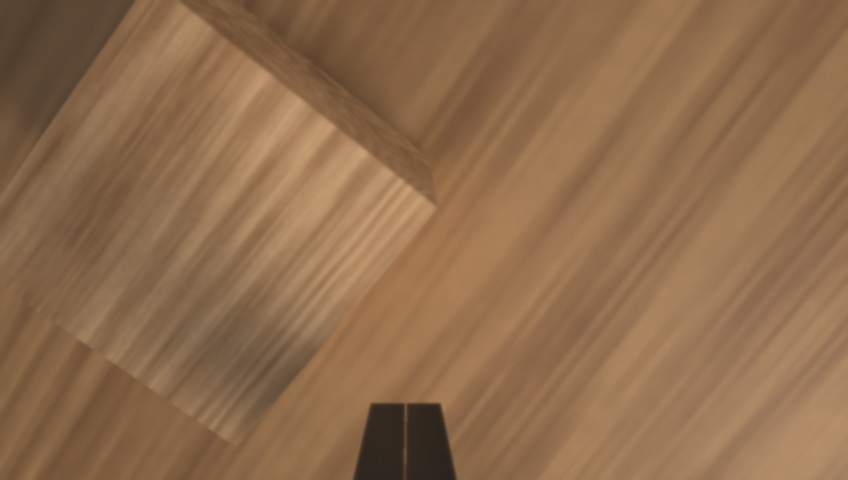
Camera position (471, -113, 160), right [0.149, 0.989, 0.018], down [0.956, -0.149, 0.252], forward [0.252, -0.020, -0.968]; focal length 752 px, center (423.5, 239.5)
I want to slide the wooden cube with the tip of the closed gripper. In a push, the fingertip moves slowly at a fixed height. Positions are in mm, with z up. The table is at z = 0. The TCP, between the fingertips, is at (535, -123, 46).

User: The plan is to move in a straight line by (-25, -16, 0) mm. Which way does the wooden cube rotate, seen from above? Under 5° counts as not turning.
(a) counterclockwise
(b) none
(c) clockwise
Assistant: b

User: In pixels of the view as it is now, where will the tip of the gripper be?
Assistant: (284, 312)
